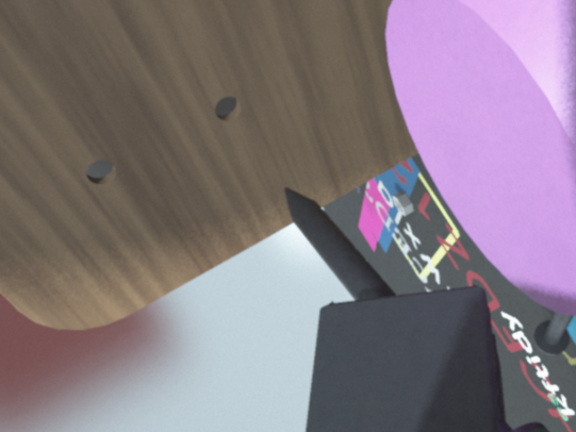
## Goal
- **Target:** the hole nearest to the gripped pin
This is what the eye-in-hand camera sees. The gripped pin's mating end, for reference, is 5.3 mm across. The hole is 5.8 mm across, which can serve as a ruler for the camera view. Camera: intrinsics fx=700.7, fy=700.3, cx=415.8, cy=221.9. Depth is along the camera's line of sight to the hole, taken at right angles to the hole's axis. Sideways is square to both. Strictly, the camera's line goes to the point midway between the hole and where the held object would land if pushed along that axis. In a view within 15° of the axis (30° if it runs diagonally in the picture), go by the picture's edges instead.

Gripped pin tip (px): [286, 189]
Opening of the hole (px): [228, 108]
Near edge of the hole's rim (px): [221, 99]
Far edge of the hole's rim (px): [235, 117]
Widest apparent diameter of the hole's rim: 27 px
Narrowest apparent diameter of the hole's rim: 23 px
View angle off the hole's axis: 32°
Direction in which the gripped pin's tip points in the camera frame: [-0.54, -0.54, 0.65]
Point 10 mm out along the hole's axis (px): [244, 129]
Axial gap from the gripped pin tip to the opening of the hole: 37 mm
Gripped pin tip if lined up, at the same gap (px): [296, 198]
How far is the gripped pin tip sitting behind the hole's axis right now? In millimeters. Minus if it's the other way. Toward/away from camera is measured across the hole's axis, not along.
-3
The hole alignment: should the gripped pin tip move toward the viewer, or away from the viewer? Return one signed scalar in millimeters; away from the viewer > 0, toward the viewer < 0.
3
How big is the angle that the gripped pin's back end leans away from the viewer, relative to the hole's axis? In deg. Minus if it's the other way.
1
